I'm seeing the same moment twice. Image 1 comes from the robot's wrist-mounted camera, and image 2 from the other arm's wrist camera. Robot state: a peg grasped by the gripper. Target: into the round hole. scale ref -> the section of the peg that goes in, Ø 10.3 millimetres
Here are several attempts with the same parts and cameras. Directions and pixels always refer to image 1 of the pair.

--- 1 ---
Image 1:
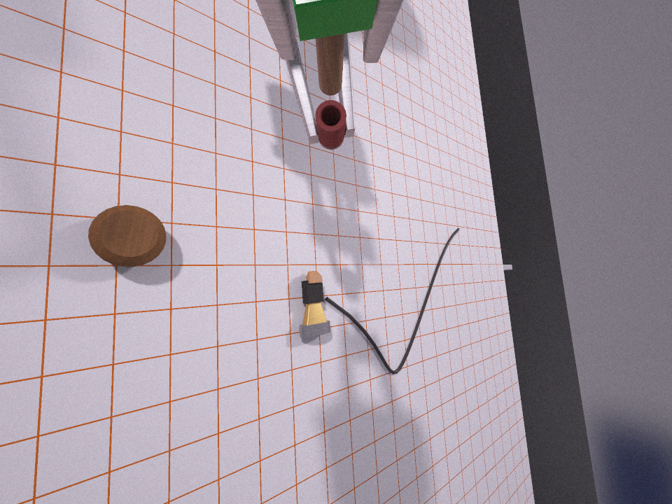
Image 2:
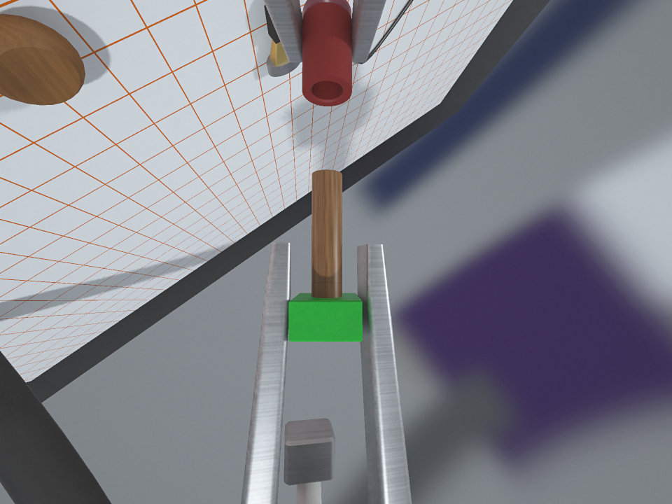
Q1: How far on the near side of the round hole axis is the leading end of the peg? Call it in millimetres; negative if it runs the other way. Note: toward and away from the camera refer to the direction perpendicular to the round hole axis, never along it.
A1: 0.0

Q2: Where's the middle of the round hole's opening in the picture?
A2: (330, 115)

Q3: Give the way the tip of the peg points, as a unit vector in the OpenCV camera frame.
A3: [-0.01, 0.00, 1.00]

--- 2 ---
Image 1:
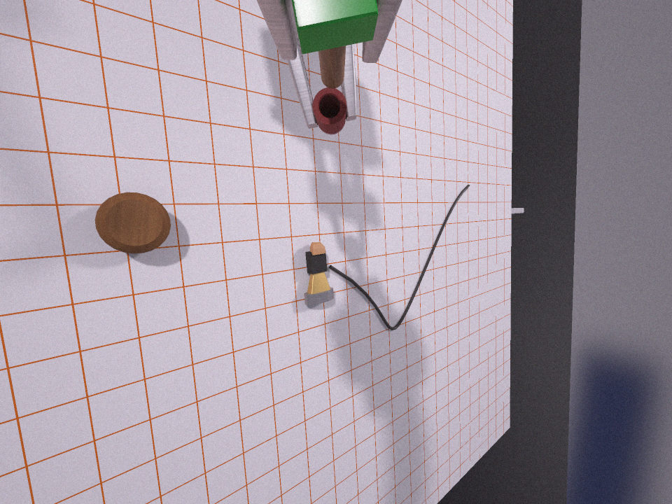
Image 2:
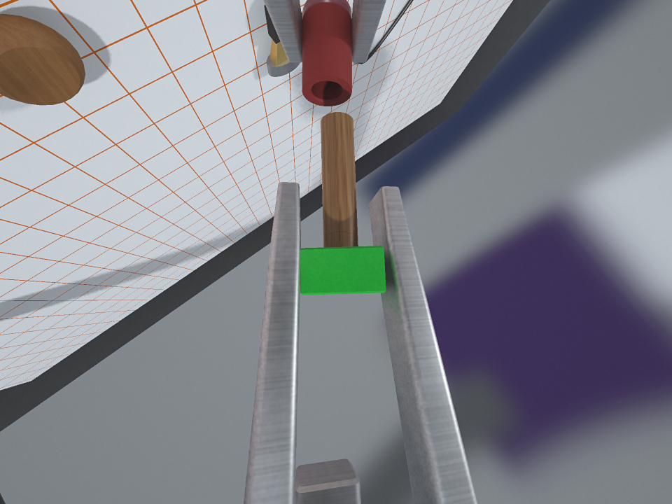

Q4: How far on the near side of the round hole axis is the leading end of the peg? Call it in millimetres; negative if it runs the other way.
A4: -8.1

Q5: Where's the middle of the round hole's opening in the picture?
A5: (329, 106)

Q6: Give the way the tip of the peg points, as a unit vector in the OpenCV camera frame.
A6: [0.00, -0.14, 0.99]

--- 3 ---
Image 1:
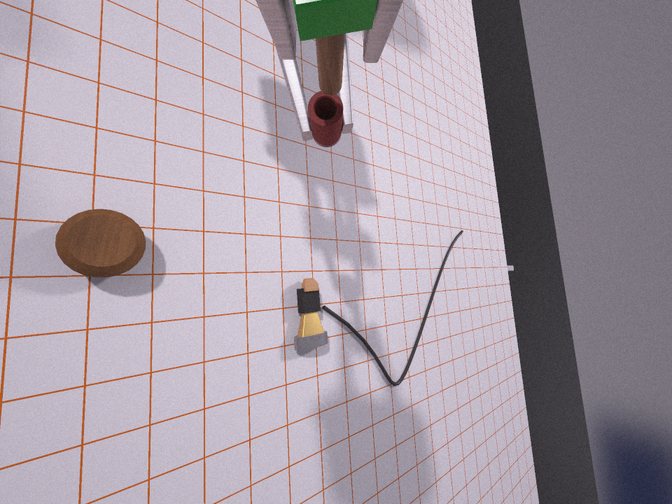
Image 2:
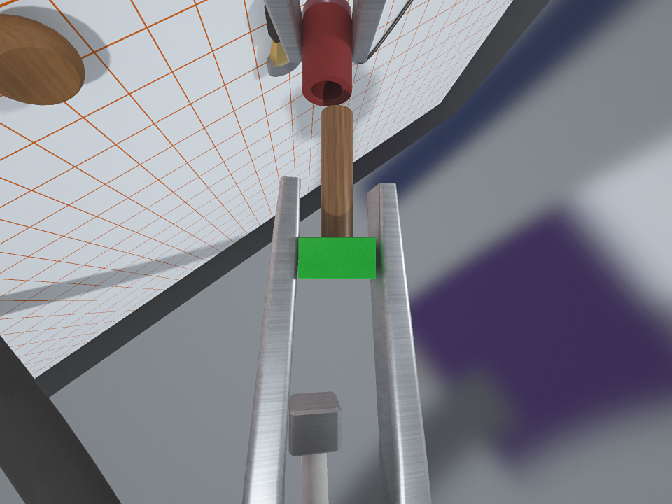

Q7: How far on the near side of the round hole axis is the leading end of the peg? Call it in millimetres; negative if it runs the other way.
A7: -5.3

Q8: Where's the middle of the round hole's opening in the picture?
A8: (325, 108)

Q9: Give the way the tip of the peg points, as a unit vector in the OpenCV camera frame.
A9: [-0.01, 0.00, 1.00]

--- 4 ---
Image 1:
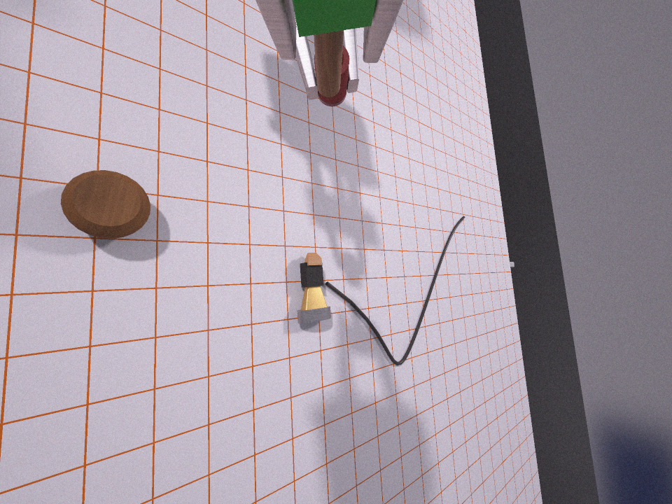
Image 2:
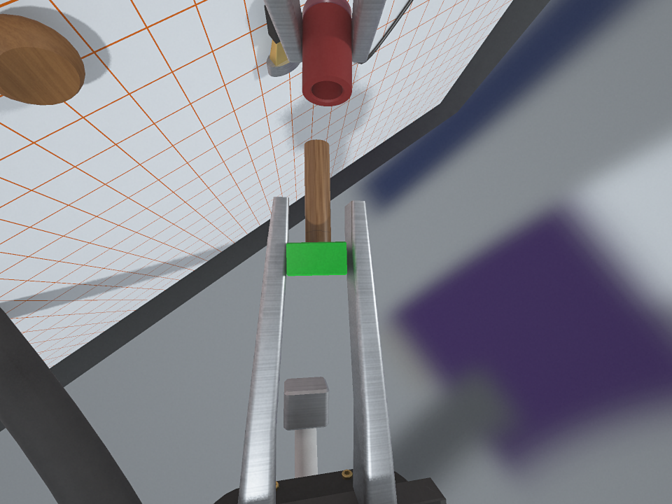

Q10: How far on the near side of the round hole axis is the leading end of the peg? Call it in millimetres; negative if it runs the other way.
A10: 19.3

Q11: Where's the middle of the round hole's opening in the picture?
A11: (331, 59)

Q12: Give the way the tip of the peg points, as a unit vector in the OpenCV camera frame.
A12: [-0.03, 0.04, 1.00]
